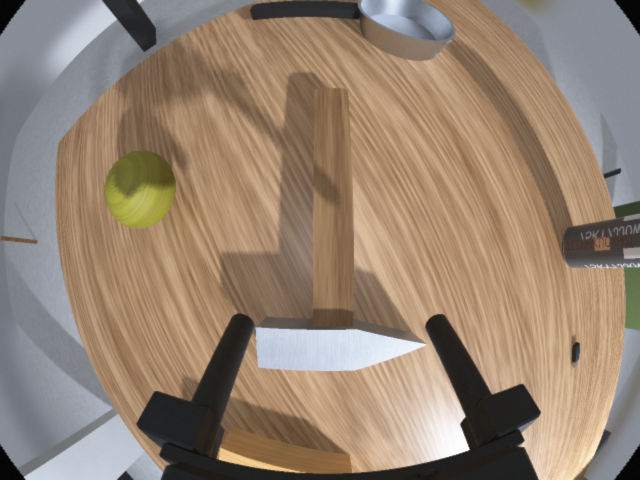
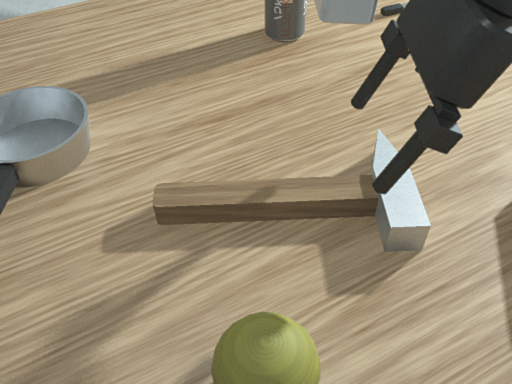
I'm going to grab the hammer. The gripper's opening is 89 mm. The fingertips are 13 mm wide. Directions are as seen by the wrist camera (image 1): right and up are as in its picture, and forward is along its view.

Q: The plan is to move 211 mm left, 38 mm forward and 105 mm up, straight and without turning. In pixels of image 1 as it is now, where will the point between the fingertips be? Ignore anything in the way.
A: (106, 173)

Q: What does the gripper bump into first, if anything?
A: The ball

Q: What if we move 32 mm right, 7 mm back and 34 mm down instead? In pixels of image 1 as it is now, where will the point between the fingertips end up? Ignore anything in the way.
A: (399, 383)

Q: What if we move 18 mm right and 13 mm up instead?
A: (378, 300)

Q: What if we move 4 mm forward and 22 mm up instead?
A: (342, 281)

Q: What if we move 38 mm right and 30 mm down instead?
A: (406, 369)

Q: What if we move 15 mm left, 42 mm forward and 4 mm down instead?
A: (314, 310)

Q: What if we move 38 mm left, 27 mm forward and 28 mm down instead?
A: (278, 350)

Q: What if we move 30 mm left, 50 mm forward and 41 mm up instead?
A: (292, 242)

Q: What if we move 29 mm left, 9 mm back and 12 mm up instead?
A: (280, 308)
